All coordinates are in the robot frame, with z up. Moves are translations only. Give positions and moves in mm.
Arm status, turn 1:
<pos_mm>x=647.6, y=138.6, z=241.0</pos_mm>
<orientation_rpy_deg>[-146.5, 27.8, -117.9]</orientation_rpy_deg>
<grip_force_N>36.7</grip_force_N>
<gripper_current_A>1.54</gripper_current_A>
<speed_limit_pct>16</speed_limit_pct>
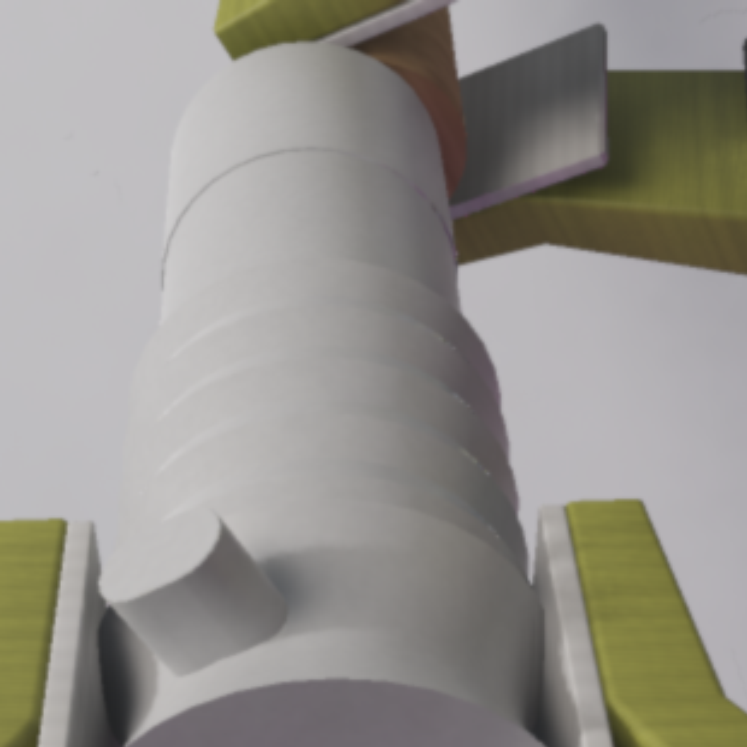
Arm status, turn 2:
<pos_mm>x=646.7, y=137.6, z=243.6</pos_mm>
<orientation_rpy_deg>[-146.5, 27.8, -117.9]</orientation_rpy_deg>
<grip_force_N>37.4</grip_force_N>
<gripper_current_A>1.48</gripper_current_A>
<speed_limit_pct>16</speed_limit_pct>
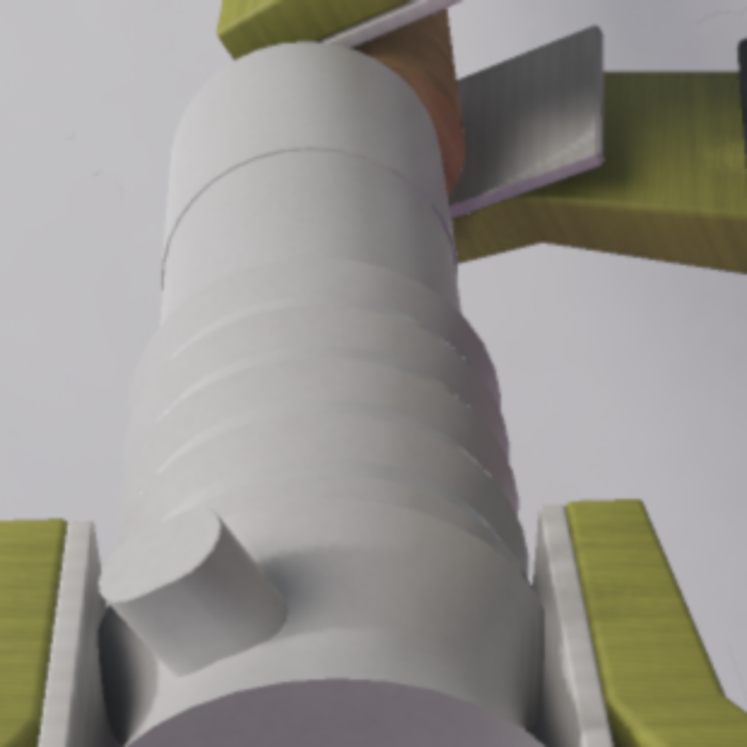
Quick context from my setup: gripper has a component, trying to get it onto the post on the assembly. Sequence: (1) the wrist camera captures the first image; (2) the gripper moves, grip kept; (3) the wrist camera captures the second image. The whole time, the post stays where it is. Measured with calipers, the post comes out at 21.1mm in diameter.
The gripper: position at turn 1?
x=647.6, y=138.6, z=241.0
